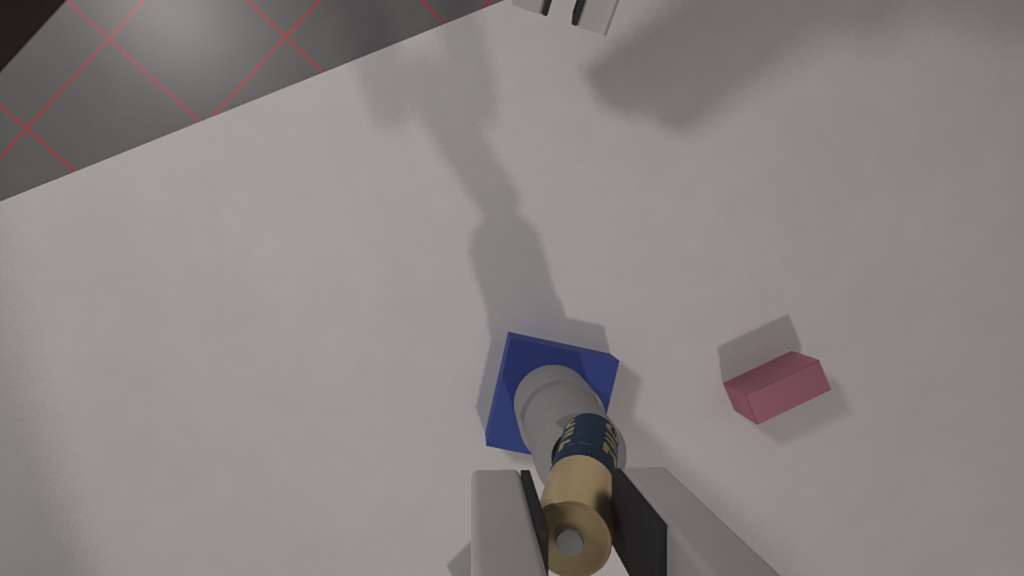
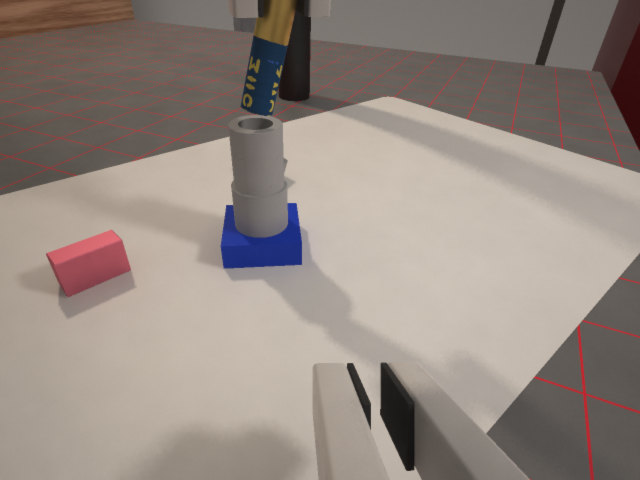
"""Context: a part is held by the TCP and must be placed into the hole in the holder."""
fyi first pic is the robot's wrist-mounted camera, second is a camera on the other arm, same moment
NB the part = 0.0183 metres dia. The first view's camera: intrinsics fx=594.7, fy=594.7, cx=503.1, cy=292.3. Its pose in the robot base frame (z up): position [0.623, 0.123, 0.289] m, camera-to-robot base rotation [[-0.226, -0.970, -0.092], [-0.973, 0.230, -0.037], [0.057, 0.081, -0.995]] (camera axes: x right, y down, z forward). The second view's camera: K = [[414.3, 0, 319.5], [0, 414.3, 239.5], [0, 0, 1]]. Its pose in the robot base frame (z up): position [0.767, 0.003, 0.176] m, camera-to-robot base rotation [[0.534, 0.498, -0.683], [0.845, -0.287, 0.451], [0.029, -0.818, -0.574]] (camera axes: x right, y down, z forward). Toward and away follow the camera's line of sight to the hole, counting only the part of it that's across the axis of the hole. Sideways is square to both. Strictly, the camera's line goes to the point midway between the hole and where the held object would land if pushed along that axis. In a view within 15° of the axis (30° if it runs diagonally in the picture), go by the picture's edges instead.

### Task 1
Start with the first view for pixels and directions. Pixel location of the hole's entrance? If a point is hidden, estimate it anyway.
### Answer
x=581, y=457
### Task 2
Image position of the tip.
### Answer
x=590, y=439
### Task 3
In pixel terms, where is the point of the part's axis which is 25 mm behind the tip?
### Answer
x=584, y=469
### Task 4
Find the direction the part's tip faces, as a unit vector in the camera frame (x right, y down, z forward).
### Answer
[0.21, -0.10, 0.97]
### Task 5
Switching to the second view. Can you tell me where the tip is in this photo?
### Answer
x=256, y=110
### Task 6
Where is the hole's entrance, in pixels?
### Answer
x=255, y=123
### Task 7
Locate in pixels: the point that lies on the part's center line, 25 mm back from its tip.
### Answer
x=265, y=64
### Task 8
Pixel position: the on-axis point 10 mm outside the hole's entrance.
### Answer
x=254, y=106
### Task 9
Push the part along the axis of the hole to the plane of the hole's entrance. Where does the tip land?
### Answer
x=257, y=129
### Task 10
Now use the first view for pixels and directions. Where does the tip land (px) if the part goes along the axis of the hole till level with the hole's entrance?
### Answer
x=583, y=429
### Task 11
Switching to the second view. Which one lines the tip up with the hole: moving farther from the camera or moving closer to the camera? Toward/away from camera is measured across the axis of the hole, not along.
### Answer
Farther
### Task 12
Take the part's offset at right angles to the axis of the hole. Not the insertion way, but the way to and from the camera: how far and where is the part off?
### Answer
10 mm too close to the camera
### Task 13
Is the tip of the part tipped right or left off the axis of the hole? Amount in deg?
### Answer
15 deg left
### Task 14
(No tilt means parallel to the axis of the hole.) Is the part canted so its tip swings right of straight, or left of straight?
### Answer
Left
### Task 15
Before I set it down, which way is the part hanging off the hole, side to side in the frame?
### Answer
Right
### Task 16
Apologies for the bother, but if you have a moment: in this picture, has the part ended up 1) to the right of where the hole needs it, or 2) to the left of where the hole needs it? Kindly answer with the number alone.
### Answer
1
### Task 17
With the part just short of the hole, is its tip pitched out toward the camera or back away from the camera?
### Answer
Out toward the camera
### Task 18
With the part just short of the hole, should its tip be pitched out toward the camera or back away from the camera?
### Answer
Back away from the camera
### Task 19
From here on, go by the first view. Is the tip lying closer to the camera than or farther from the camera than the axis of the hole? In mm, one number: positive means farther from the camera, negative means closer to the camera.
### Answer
-8
